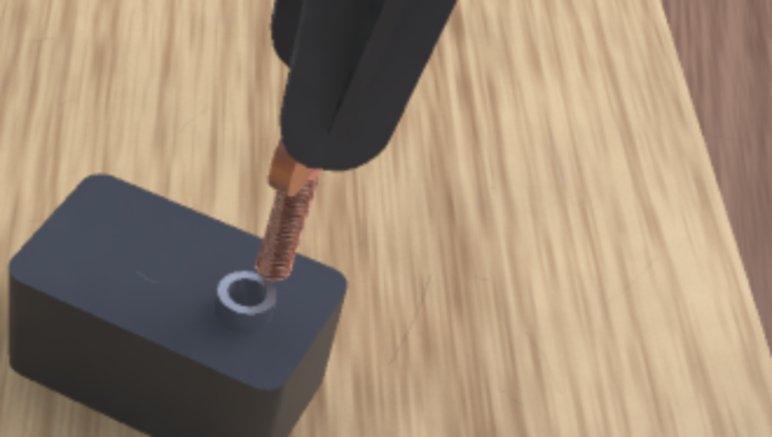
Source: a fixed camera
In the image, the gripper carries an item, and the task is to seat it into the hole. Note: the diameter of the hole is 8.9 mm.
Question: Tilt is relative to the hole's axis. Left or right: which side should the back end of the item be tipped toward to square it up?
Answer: Left
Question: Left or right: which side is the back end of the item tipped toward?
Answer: Right
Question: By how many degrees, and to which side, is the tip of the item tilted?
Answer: 4° to the left
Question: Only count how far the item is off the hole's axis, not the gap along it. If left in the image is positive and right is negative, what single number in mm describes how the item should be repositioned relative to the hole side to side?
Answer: +4.6 mm
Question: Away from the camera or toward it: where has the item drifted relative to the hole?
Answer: Away from it
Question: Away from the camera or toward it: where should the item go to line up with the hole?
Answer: Toward it
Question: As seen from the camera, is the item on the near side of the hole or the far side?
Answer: far
